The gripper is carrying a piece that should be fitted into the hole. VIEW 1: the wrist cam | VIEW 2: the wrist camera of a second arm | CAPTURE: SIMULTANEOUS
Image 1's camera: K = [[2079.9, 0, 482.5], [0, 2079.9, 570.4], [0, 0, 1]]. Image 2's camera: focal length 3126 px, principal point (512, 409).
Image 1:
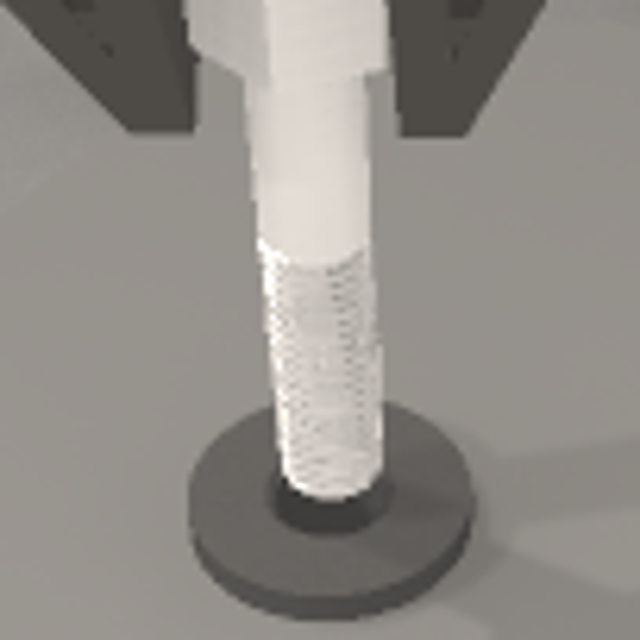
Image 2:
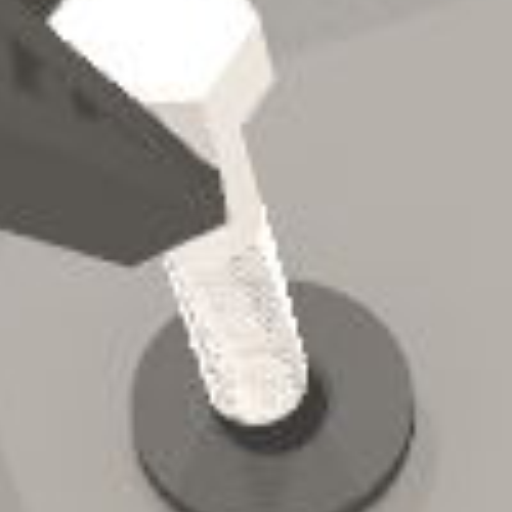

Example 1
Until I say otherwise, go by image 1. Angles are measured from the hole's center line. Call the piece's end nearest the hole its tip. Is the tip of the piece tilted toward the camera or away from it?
away
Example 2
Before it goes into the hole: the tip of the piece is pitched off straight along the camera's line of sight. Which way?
Away from the lens
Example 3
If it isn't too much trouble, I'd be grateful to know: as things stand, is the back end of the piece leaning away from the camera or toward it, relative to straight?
Toward
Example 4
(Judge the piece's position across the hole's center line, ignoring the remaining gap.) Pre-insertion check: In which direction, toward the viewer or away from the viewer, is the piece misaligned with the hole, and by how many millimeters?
Toward the viewer, 0.9 mm
